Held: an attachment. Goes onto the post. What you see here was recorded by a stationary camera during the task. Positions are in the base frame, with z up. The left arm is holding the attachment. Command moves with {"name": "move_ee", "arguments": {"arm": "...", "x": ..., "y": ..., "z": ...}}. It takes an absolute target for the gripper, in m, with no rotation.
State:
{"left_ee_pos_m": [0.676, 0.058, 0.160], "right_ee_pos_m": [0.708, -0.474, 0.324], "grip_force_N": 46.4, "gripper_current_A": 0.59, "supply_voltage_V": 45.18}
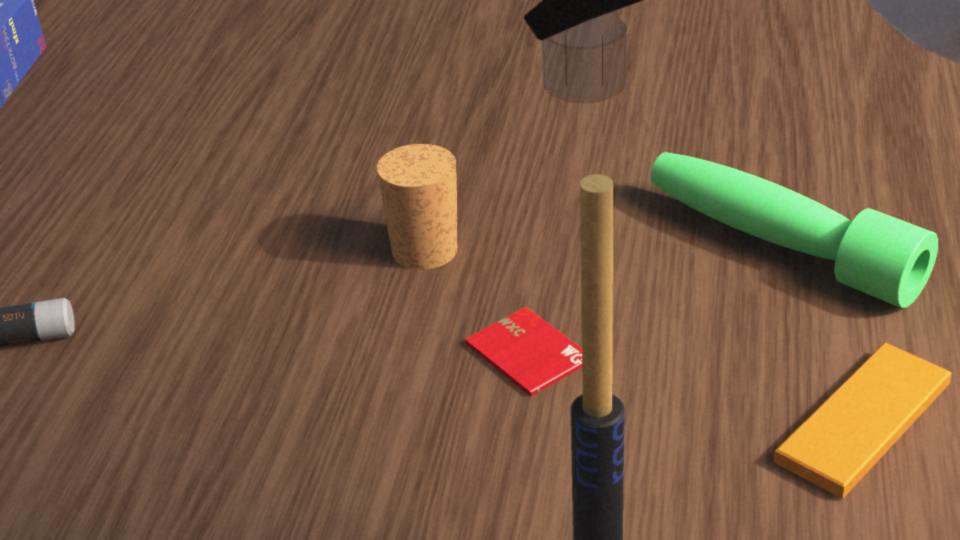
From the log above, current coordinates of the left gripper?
[0.676, 0.058, 0.160]

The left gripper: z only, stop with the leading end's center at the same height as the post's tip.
{"name": "move_ee", "arguments": {"arm": "left", "x": 0.676, "y": 0.058, "z": 0.138}}
